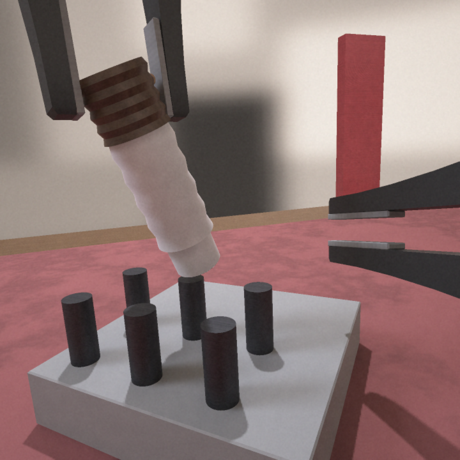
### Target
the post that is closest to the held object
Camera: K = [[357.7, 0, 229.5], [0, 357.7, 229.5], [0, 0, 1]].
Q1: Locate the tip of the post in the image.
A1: (190, 278)

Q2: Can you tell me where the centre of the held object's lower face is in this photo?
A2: (198, 262)

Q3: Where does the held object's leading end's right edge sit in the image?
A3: (220, 255)

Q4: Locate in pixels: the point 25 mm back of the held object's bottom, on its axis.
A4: (175, 213)

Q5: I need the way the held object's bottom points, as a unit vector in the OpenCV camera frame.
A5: [0.33, 0.83, 0.45]

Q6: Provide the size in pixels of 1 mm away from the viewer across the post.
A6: 0.8

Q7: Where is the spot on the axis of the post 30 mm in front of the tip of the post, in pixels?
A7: (185, 209)

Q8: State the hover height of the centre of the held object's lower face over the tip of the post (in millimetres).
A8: 6.5 mm

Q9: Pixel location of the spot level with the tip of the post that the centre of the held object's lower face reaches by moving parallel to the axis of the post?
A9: (199, 277)

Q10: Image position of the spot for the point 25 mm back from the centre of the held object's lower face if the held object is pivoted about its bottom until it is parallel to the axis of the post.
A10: (194, 205)

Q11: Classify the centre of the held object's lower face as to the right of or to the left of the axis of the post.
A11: Right

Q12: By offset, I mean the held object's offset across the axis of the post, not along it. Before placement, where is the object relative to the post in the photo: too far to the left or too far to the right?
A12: It's too far to the right.

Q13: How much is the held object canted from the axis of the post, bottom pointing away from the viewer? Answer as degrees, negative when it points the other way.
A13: 14.2
